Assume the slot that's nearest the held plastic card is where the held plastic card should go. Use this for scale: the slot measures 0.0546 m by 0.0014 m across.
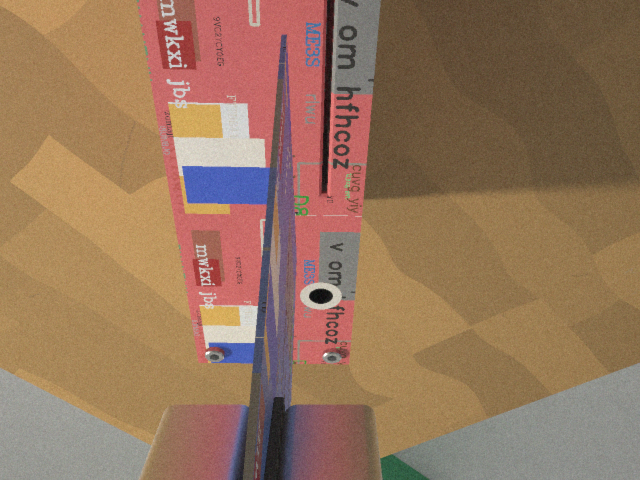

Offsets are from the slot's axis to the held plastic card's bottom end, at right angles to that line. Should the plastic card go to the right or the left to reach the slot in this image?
The right
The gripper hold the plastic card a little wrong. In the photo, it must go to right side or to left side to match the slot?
Right side
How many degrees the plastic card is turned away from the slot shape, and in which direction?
2° counterclockwise
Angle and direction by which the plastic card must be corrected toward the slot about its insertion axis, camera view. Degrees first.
2° clockwise
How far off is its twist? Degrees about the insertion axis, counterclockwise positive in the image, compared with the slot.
+2
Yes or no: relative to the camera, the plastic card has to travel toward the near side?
No
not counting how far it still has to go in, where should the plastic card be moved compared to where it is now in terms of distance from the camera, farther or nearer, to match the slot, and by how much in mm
farther, 1.1 mm
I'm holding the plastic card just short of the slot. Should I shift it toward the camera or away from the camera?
I should shift it away from the camera.
